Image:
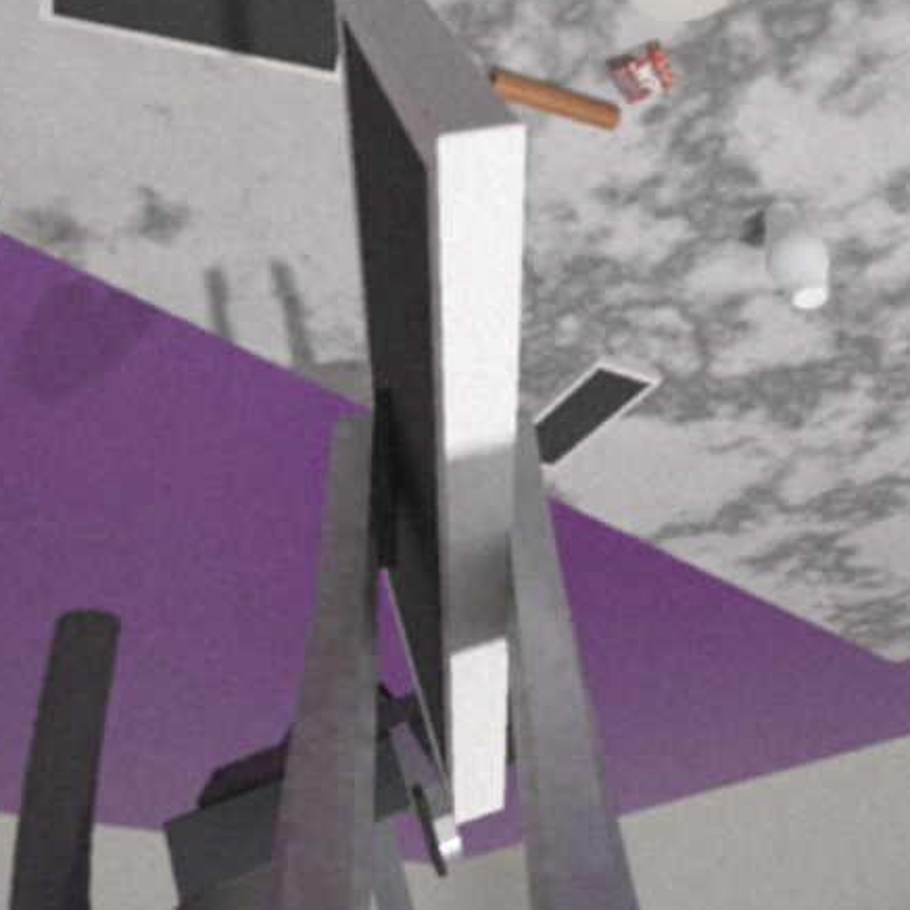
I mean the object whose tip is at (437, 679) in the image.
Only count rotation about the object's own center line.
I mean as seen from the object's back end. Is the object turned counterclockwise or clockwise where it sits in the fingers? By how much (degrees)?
14 degrees counterclockwise
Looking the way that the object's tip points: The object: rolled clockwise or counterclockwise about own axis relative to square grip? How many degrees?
14 degrees counterclockwise
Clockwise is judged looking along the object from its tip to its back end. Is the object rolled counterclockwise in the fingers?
No
